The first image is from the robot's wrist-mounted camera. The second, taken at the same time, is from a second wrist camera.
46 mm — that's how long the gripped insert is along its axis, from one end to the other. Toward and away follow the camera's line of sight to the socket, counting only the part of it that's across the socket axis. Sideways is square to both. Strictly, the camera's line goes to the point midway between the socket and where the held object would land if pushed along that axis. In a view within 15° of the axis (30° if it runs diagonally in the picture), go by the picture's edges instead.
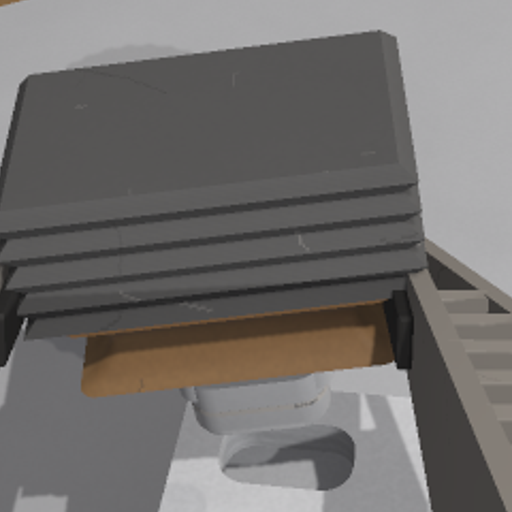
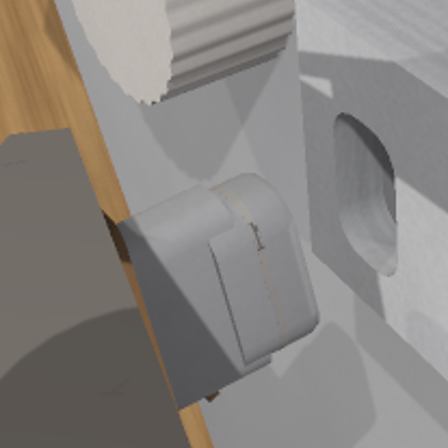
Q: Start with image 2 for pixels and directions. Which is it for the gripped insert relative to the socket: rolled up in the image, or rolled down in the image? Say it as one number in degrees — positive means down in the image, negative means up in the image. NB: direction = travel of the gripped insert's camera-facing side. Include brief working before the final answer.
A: Across its tip, its midline runs from [264, 179] to [302, 316]
Matched to the socket, that would run from [272, 186] to [294, 309]
So it's rolled about 10° up in the image
Final answer: -10
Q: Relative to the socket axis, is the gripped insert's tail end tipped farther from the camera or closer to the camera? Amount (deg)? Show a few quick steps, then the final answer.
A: Tip at [283, 249]
10 mm back along its center line: [197, 292]
If it were straight, that would be at [197, 286]
The difference has a component of 2.4 px farther from the camera
At about 3.33 px/mm, that's 2.4 / 3.33 = 0.7 mm
Its tail end leans asin(0.7 / 10) = 4° that way, so its tip points closer to the camera
Final answer: 4° farther
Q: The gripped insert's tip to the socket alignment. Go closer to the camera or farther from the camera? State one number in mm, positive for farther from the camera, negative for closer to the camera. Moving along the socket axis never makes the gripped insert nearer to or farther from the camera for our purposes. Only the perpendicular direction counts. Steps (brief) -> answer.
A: Image 2: tip at [283, 249], socket at [365, 195]
Image 1: tip at [263, 402], socket at [286, 453]
Let g be the gap along the axis, d the offset away from image 2's camera, and s the offset downward in image 2
s ≈ 1.7 mm
In image 2 it looks 9.7 mm out along the axis: 0.89 g + 0.45 d = 9.7
In image 1 it looks -2.4 mm across the axis (right is positive): -0.51 d - 0.86 s = -2.4
Solving: g = 10.0 mm, d = 1.8 mm
Final answer: -1.8
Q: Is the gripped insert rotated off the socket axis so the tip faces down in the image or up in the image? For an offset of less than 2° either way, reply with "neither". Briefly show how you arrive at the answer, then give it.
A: Tip at [283, 249]
10 mm back along its center line: [197, 292]
If it were straight, that would be at [197, 286]
The difference has a component of 5.3 px down in the image
At about 10.53 px/mm, that's 5.3 / 10.53 = 0.5 mm
Its tail end leans asin(0.5 / 10) = 3° that way, so its tip points up in the image
Final answer: Up
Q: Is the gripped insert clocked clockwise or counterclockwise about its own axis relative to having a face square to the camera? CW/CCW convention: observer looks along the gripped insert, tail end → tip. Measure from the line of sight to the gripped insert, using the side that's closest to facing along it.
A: Clockwise
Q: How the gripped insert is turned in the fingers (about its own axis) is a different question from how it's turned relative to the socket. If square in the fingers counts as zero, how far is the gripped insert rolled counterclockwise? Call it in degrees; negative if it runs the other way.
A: 1
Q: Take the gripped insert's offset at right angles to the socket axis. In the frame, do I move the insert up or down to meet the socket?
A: up
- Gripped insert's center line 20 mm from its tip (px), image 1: [238, 290]
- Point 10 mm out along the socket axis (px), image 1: [282, 404]
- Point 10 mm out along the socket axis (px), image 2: [282, 230]
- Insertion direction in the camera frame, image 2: [0.90, -0.30, 0.32]
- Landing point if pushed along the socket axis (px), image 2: [365, 213]
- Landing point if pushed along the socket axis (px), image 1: [268, 450]
